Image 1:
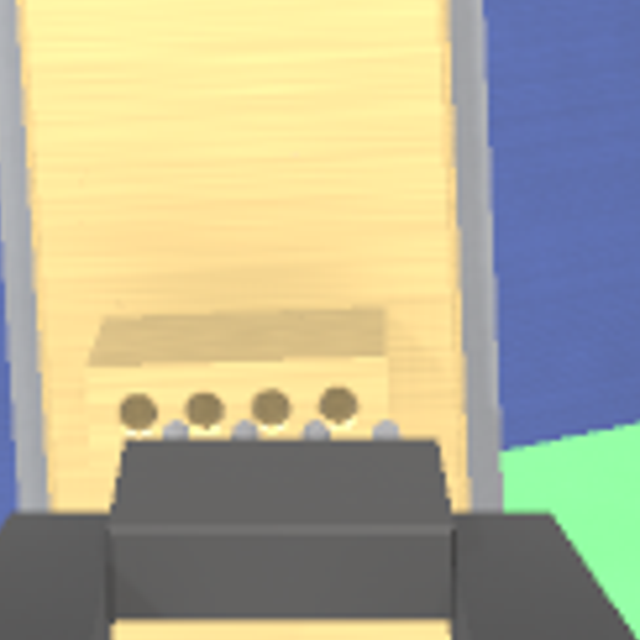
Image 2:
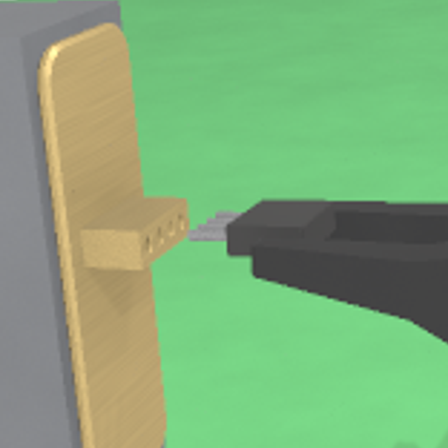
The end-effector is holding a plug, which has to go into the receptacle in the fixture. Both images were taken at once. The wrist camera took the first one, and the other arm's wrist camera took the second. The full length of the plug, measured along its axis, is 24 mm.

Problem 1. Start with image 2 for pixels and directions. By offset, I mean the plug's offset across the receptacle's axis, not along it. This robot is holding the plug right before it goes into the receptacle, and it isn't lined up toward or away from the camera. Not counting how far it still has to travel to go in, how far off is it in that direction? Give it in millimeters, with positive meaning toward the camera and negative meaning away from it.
-3 mm

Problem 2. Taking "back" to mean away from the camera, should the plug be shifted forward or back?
forward

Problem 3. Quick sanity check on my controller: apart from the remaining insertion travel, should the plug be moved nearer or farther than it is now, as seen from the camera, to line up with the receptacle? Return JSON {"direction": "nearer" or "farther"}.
{"direction": "nearer"}

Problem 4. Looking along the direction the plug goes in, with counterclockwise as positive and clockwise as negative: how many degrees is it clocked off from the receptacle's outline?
-3°

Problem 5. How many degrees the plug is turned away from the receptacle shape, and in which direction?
3° clockwise

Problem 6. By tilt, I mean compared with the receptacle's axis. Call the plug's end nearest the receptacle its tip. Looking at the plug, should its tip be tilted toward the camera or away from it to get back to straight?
away

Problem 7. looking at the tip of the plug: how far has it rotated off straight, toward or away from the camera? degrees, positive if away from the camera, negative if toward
-2°

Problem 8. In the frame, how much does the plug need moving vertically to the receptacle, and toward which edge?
2 mm, toward the bottom edge

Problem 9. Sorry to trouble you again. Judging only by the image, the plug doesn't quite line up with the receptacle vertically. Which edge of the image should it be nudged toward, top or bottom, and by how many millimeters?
Bottom, 2 mm

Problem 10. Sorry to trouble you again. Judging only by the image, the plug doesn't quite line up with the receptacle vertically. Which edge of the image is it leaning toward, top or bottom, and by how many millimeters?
Top, 2 mm
